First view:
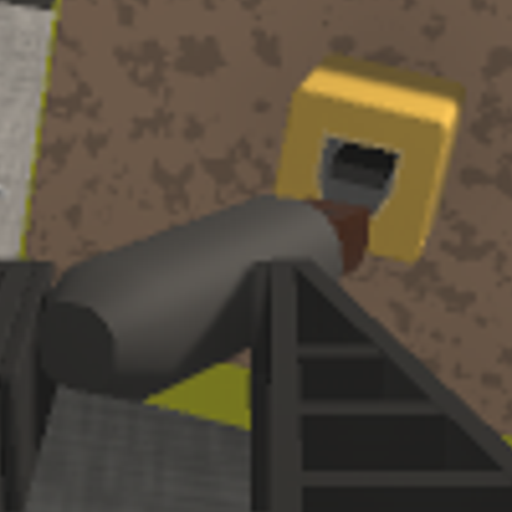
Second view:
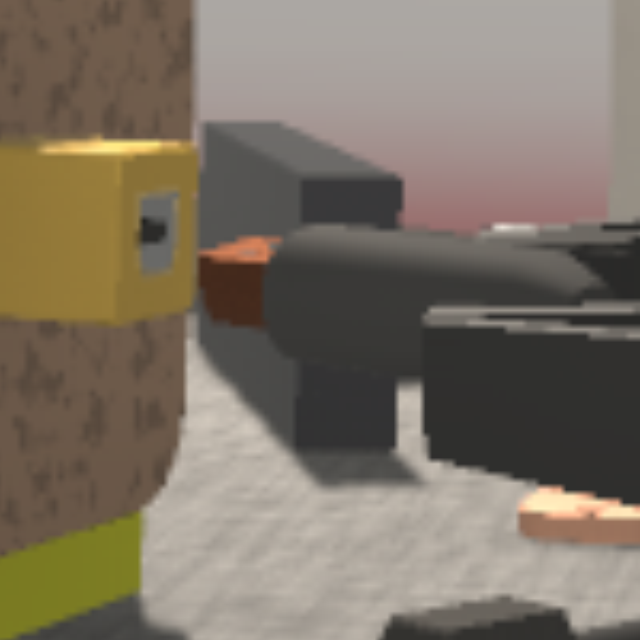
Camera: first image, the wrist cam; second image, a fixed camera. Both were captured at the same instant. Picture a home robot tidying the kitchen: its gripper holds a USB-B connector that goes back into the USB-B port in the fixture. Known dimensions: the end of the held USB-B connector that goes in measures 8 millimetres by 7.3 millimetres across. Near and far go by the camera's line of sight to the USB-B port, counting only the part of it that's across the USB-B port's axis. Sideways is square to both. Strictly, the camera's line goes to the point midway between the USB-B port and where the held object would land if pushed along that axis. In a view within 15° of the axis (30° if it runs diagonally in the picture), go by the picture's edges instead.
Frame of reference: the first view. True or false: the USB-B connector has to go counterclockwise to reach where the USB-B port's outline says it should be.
False.
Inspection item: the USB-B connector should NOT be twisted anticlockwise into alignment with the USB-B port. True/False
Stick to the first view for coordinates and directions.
True
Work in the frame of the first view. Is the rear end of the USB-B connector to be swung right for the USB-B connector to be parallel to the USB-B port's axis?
yes
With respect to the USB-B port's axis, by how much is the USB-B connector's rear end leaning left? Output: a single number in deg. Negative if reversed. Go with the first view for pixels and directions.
+18
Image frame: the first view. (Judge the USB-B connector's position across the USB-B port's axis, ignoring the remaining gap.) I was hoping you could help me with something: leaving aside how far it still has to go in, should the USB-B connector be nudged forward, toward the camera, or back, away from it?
forward
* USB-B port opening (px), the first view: [355, 177]
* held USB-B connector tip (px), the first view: [338, 233]
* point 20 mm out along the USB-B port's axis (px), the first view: [324, 227]
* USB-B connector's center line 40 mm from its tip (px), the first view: [136, 320]
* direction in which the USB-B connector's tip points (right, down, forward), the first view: [0.50, -0.22, 0.84]
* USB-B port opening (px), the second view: [157, 233]
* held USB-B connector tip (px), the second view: [225, 280]
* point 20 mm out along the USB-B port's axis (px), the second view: [328, 244]
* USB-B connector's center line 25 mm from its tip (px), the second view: [400, 303]
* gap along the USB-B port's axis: 8 mm
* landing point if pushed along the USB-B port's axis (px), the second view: [157, 275]
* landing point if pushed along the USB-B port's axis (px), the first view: [350, 212]
